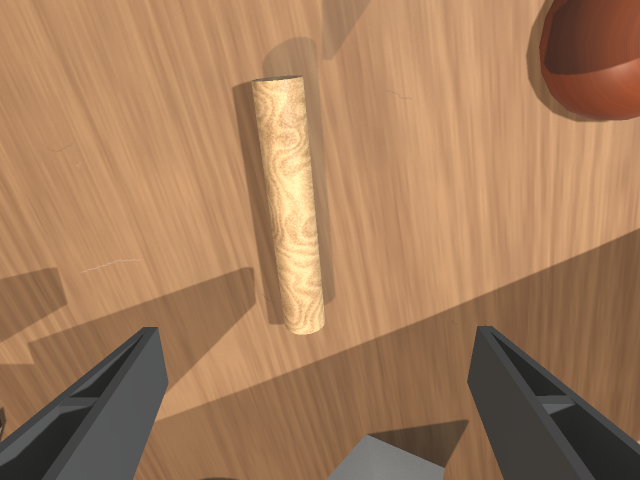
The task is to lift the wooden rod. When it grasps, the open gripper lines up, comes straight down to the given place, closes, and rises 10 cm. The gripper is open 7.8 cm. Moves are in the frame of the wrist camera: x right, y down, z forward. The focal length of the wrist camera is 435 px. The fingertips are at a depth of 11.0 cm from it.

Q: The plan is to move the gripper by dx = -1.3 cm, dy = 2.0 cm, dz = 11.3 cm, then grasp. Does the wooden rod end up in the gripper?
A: No
